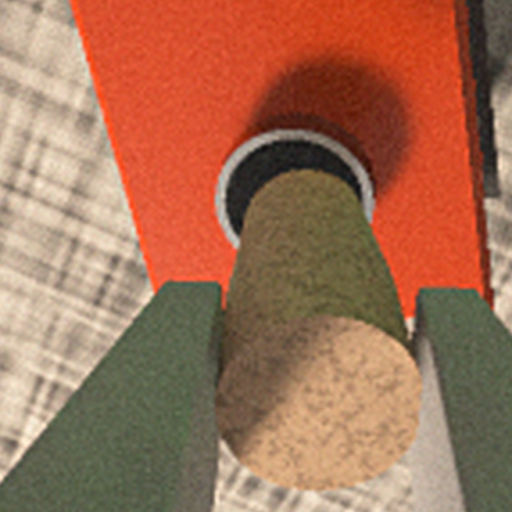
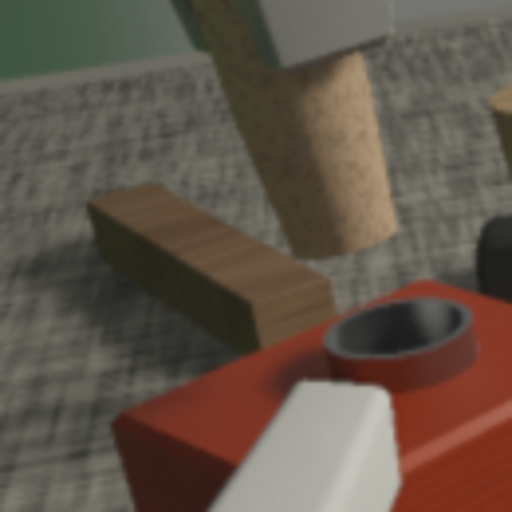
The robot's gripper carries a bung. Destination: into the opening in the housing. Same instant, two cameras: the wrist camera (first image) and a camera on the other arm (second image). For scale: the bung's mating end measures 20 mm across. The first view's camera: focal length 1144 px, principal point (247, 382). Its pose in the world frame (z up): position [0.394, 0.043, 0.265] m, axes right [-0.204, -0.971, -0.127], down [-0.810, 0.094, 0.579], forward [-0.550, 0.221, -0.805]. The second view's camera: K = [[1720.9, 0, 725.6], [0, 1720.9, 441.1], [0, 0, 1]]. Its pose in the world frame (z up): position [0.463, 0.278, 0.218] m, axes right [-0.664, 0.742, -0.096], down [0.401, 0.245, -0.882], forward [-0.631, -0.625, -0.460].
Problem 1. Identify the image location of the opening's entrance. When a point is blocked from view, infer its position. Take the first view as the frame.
(293, 204)
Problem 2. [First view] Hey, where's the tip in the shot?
(304, 226)
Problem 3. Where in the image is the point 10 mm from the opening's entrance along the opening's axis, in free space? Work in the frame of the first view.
(287, 238)
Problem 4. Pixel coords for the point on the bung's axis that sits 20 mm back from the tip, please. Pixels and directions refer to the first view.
(311, 301)
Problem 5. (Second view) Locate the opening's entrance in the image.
(398, 327)
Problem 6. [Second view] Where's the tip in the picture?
(344, 241)
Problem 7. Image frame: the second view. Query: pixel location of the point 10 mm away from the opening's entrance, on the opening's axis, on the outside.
(385, 267)
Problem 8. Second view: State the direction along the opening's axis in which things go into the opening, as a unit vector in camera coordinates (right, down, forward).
[0.10, 0.88, 0.46]
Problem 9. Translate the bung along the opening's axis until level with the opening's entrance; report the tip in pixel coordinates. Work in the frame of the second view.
(363, 331)
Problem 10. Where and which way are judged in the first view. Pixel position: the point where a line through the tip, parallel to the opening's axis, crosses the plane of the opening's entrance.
(313, 177)
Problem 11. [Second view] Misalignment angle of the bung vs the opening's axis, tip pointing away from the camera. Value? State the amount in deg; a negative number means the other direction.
-5
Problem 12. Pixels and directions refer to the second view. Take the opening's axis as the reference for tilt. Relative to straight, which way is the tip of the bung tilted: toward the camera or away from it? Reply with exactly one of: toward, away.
toward
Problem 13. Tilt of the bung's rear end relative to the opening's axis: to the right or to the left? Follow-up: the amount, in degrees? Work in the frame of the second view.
left, 5 deg
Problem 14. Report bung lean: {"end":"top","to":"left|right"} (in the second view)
{"end":"top","to":"left"}
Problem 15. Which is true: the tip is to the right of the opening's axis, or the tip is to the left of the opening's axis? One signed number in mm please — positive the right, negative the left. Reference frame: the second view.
-5.2
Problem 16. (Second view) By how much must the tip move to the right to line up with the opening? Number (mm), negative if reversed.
5.2
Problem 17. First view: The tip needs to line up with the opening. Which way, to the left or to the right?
left
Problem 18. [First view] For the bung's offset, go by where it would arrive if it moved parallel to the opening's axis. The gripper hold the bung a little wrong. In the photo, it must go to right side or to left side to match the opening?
Left side
